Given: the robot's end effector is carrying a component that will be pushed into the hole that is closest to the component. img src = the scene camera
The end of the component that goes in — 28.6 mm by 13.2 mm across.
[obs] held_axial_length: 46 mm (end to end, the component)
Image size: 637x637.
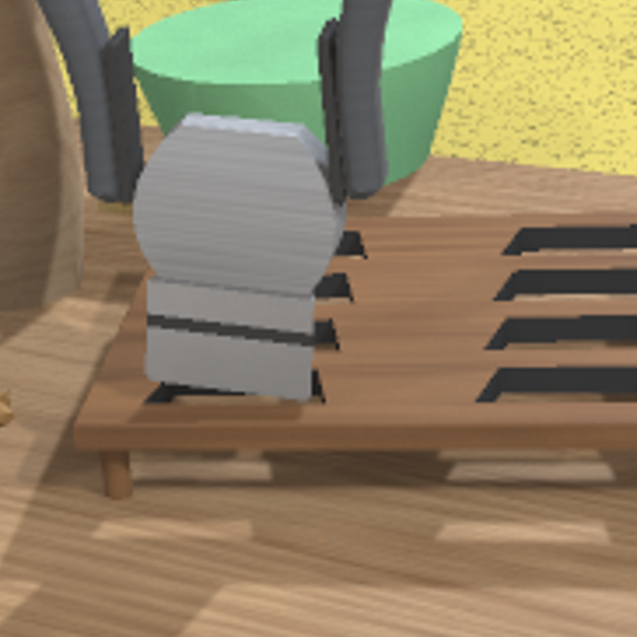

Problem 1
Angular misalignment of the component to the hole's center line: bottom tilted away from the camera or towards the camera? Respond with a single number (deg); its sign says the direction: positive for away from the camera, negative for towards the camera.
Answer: 0.7
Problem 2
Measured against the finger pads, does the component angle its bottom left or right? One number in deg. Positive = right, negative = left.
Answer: -7.0
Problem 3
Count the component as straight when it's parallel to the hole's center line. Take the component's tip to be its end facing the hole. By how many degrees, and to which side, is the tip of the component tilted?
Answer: 7.1° to the left
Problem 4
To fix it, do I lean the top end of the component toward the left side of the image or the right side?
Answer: Left side
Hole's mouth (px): (238, 386)
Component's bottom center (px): (234, 377)
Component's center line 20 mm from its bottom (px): (238, 269)
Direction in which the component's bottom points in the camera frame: [0.02, 0.97, 0.23]
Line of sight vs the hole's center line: 68.0 degrees
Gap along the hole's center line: 2.7 mm
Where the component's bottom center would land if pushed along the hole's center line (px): (236, 391)
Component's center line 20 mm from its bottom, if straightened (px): (223, 269)
